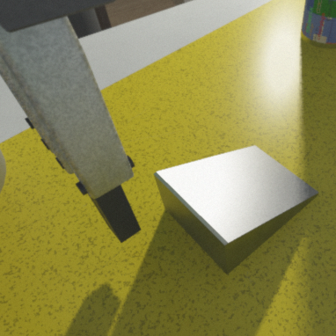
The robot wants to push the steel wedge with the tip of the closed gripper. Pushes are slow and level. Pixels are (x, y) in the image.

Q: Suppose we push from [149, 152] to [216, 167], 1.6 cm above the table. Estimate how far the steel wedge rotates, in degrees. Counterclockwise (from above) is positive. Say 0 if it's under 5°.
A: -11

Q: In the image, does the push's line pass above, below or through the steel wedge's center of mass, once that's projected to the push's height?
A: Above it

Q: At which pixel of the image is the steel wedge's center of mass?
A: [230, 200]
